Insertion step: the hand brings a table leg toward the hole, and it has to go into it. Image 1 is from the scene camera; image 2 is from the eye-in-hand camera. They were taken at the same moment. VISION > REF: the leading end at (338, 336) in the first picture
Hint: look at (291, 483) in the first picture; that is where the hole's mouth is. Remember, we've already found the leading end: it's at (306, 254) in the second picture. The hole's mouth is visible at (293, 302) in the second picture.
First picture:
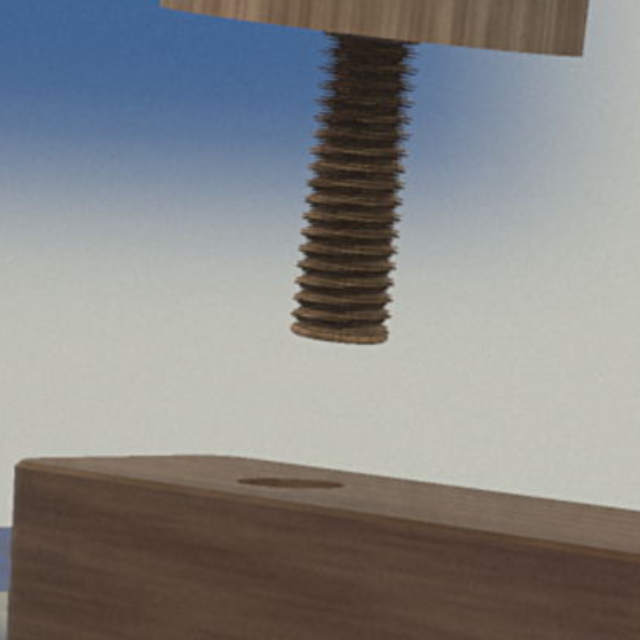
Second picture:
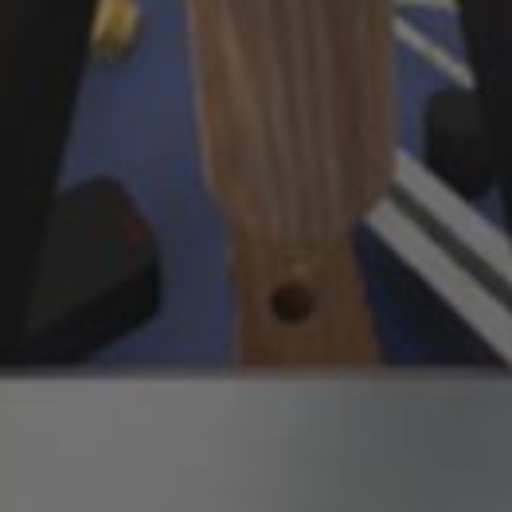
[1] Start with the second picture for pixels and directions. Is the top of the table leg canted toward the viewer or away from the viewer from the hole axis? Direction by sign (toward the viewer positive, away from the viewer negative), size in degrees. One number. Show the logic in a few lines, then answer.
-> If it were straight, the table leg would be seen about 45° from end-on
It's seen about 38° from end-on
Its top leans 45 - 38 = 7° toward the viewer, so its leading end points away from the viewer
So: 7

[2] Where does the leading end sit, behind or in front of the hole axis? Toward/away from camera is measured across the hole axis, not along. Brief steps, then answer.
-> The second picture: leading end at (306, 254), hole at (293, 302)
The first picture: leading end at (338, 336), hole at (291, 483)
Let g be the gap along the axis, d the offset away from the second picture's camera, and s the offset to the right in the second picture
s ≈ 2.8 mm
In the second picture it looks 6.8 mm out along the axis: 0.68 g + 0.74 d - 0.01 s = 6.8
In the first picture it looks 11.6 mm out along the axis: 1.0 g + 0.07 d + 0.05 s = 11.6
Solving: g = 11.6 mm, d = -1.4 mm
So: In front

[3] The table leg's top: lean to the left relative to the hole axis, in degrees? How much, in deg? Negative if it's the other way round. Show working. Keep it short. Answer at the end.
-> Leading end at (306, 254)
50 mm back along its center line: (292, 25)
If it were straight, that would be at (293, 0)
The difference has a component of 2.6 px to the left
At about 6.13 px/mm, that's 2.6 / 6.13 = 0.4 mm
Its top leans asin(0.4 / 50) = 0° that way
So: 0
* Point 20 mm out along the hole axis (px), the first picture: (304, 226)
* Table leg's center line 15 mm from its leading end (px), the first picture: (359, 146)
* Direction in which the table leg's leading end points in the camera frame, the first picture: [-0.12, 0.99, 0.10]
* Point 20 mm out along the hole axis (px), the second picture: (287, 208)
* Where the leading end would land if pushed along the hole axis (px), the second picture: (309, 308)
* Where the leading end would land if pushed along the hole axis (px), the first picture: (331, 484)

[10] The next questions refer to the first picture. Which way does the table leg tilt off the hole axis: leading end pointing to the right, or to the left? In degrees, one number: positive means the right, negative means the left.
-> -3

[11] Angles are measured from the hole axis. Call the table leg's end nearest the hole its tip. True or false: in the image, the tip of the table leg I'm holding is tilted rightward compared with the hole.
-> False
